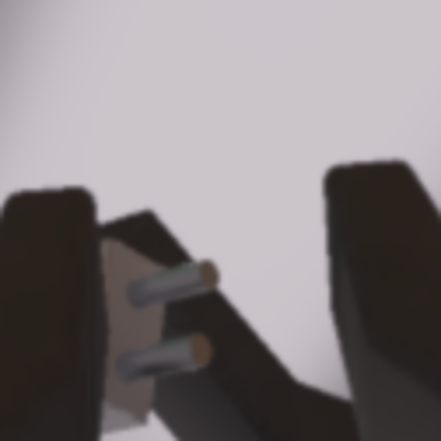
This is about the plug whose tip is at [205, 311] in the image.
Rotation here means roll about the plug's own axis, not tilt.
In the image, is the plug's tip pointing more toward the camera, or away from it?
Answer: Toward
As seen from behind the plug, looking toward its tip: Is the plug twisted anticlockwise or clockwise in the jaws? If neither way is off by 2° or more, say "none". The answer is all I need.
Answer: Clockwise
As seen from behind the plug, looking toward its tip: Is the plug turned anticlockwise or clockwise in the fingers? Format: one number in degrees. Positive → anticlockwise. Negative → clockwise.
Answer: -24
